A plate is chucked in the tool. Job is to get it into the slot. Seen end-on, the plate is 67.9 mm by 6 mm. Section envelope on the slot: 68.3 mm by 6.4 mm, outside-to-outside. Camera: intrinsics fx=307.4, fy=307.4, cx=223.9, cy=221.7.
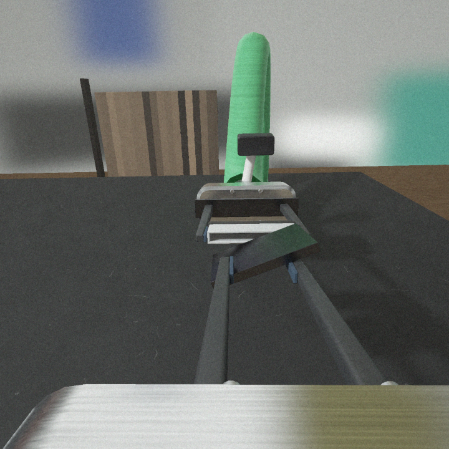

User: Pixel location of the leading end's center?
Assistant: [255, 242]
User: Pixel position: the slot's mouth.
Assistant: [253, 237]
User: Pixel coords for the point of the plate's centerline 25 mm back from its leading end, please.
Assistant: [259, 252]
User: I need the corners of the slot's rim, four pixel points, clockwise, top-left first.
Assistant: [209, 233], [297, 232], [297, 240], [210, 241]
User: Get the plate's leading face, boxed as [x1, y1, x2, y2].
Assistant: [212, 223, 298, 261]
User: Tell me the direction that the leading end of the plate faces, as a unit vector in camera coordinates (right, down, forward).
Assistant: [-0.01, -0.21, 0.98]
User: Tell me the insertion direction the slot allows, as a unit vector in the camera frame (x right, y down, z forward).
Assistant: [0.03, -0.24, 0.97]
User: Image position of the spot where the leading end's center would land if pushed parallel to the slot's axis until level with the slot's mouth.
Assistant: [254, 240]
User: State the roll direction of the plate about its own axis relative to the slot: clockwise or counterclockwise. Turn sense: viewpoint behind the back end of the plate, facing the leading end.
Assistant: Counterclockwise
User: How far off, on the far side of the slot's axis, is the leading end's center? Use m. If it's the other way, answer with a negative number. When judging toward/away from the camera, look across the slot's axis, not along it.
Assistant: 0.003
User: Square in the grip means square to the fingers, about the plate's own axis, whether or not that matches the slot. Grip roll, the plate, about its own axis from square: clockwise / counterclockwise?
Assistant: Counterclockwise
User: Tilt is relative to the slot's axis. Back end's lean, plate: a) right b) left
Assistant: a
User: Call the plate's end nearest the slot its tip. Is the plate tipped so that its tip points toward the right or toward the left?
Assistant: Its tip points toward the left.
